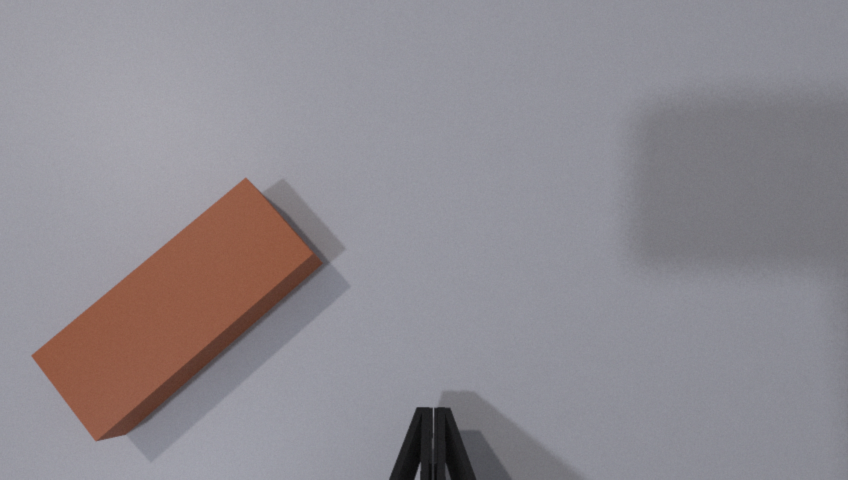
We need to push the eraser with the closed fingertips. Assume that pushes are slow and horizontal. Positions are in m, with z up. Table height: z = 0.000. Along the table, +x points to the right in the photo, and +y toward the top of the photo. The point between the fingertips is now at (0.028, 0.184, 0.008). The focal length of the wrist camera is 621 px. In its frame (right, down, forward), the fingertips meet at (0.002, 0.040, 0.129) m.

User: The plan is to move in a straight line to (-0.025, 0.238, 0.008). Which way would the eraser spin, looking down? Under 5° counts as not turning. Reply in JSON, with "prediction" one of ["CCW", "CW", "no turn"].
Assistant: {"prediction": "CCW"}

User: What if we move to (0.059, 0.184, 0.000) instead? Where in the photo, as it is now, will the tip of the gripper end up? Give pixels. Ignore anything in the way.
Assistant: (574, 426)
